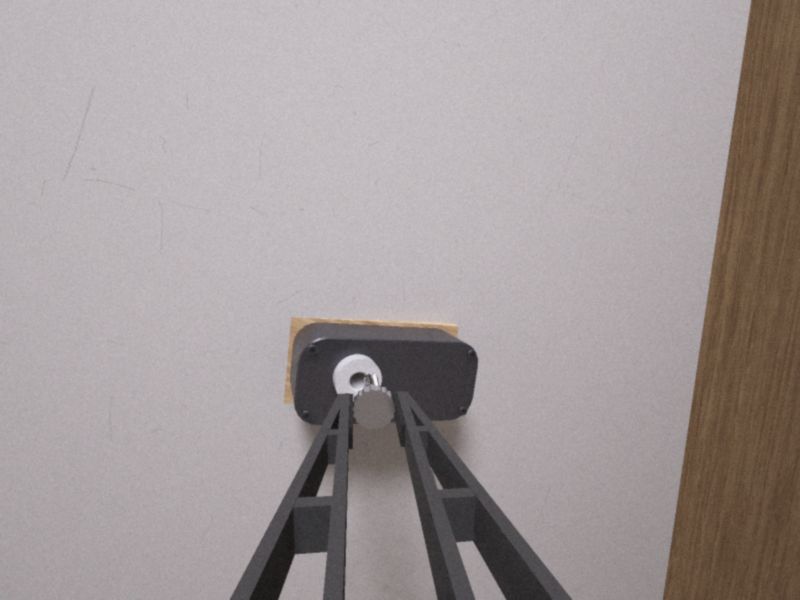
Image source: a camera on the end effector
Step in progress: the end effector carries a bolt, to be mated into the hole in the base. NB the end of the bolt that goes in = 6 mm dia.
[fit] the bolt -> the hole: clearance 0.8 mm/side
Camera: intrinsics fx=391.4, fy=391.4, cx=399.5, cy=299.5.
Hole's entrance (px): [358, 381]
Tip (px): [370, 379]
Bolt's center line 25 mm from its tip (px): [373, 406]
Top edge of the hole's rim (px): [358, 373]
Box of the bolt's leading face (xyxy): [363, 372, 378, 386]
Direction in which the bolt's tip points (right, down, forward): [-0.11, -0.17, 0.98]
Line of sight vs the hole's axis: 25 deg
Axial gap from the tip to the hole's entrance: 10.9 mm
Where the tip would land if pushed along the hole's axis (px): [364, 370]

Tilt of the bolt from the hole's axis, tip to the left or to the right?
Right

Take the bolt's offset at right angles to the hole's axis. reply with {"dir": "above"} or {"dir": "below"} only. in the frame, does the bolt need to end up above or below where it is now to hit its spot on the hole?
{"dir": "below"}

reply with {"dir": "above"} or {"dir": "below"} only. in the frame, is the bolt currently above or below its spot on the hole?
{"dir": "above"}
